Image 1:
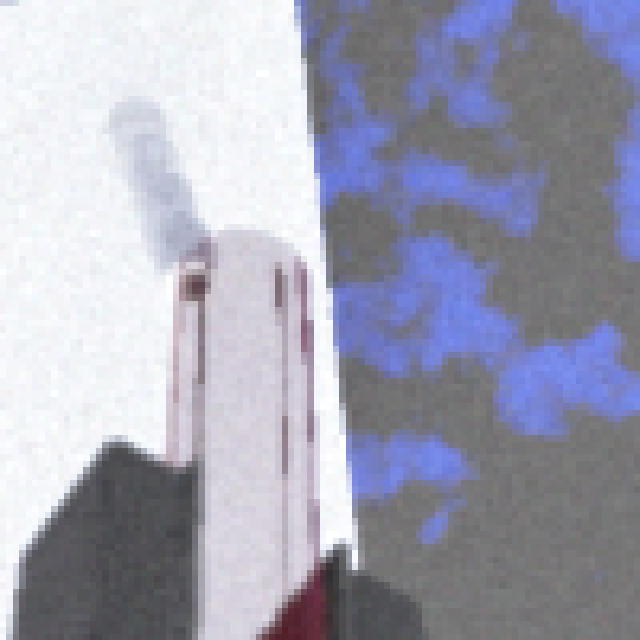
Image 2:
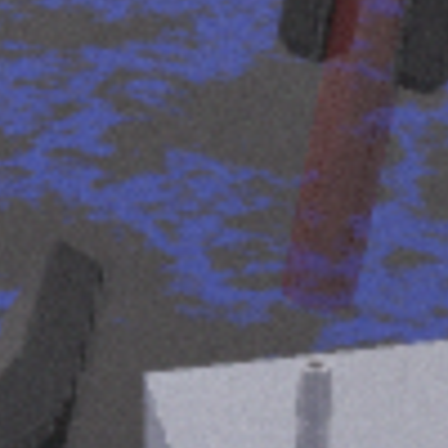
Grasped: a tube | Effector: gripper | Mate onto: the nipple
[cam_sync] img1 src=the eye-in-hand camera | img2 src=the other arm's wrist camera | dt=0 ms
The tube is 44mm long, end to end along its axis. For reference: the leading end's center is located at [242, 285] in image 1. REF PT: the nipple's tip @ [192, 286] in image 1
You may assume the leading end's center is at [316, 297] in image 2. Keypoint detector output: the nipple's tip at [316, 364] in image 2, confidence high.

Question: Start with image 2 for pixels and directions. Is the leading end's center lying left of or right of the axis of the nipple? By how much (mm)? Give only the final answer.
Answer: 0.3 mm left
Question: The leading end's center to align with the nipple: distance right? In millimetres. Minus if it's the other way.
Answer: 0.3
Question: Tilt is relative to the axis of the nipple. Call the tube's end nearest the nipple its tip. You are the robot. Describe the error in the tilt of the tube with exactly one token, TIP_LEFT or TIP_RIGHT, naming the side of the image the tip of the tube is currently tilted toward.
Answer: TIP_LEFT
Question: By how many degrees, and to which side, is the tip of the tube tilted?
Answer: 9° to the left
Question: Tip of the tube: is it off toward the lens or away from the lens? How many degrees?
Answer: Toward the lens, 6°
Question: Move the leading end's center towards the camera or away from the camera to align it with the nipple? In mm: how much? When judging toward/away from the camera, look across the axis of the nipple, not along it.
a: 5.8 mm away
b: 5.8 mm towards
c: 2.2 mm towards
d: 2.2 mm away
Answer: a
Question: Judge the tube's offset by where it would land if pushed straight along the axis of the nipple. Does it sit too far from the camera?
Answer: No.
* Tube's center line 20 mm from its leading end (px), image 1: [240, 467]
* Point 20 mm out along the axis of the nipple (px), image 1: [241, 429]
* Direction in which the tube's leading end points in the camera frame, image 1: [0.04, -0.50, 0.86]
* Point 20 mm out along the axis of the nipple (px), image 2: [322, 214]
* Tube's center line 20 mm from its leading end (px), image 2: [350, 131]
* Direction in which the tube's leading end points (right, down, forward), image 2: [-0.17, 0.91, 0.38]
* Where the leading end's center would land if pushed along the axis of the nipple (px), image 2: [312, 390]
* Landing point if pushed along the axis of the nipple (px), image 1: [211, 204]
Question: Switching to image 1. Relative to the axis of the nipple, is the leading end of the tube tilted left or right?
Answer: Right
